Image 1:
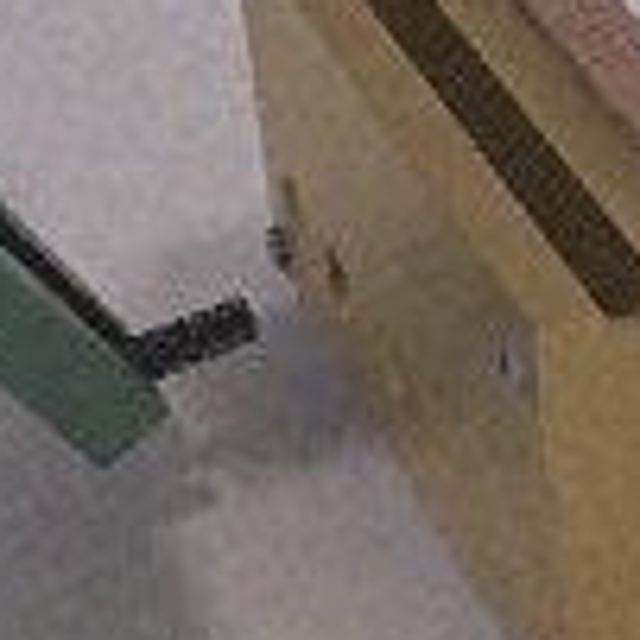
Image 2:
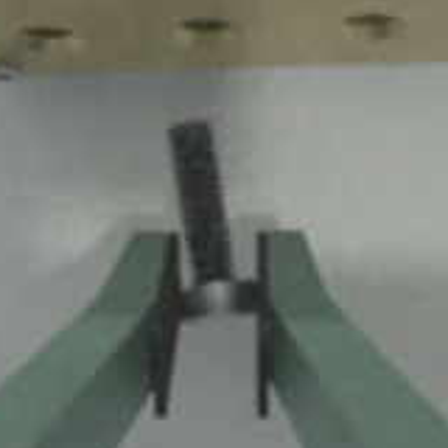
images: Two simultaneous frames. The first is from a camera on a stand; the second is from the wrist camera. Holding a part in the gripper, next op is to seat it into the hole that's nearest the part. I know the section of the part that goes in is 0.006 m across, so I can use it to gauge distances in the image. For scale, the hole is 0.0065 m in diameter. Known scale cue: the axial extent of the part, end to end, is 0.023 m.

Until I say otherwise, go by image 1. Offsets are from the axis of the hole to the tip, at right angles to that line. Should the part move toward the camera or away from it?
toward
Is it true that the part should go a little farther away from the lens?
No
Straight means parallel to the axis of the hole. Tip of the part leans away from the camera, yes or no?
Yes
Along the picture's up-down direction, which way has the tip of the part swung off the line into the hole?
Upward
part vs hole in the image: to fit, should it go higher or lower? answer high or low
high
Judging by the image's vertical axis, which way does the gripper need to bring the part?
Up
